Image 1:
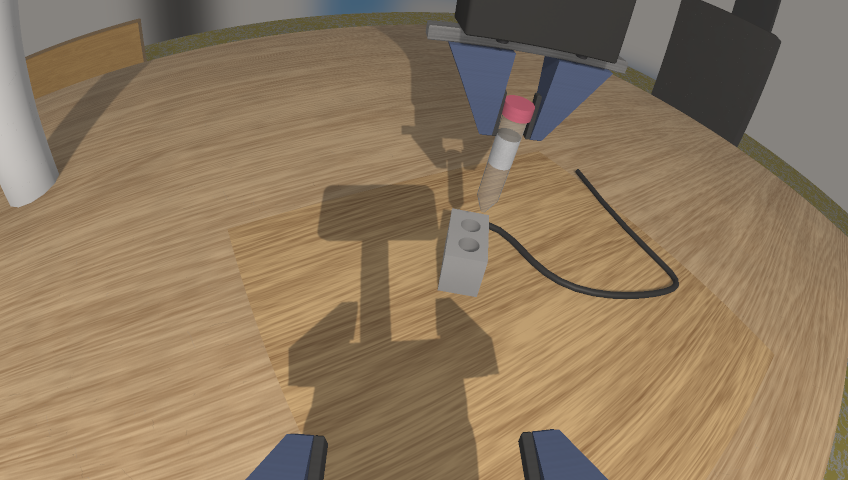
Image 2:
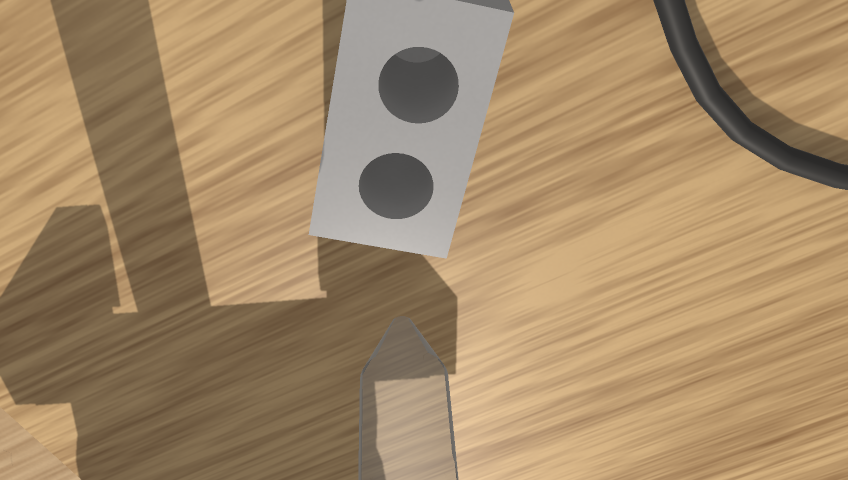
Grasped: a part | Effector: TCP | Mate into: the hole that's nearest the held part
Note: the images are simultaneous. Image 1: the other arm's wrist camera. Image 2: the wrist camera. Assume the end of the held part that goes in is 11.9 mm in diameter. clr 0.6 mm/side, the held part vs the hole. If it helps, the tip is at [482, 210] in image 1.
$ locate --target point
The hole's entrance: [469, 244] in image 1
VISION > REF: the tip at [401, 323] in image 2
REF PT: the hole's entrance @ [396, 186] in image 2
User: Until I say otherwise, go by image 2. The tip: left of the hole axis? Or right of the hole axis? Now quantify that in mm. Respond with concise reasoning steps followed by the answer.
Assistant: Tip at [401, 323], hole at [396, 186]
Gap along the axis ≈ 30.9 mm
Pushed straight in, it lands at [403, 216]
Its miss has a component of 7.4 px right
Scale that way ≈ 5.69 px/mm
Offset = 7.4 / 5.69 = 1.3 mm
Final answer: right, 1.3 mm
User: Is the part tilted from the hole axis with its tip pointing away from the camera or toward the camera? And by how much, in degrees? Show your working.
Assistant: If it were straight, the part would be seen about 38° from end-on
It's seen about 45° from end-on
Its tail end leans 45 - 38 = 7° away from the camera, so its tip points toward the camera
Final answer: toward, 7°
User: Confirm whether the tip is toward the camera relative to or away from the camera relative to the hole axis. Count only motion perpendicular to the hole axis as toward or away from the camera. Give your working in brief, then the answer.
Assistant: Image 2: tip at [401, 323], hole at [396, 186]
Image 1: tip at [482, 210], hole at [469, 244]
Let g be the gap along the axis, d the offset away from image 2's camera, and s the offset to the right in image 2
s ≈ 1.3 mm
In image 2 it looks 19.7 mm out along the axis: 0.47 g + 0.88 d - 0.01 s = 19.7
In image 1 it looks 20.0 mm out along the axis: 0.76 g - 0.63 d + 0.18 s = 20.0
Solving: g = 30.9 mm, d = 5.9 mm
Final answer: away
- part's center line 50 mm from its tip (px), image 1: [509, 134]
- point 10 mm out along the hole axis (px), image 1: [472, 232]
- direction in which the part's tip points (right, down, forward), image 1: [-0.15, 0.66, 0.74]
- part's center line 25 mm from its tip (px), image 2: [408, 470]
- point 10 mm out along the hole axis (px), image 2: [395, 215]
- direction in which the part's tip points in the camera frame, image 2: [-0.05, -0.62, 0.78]
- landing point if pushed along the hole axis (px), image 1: [472, 251]
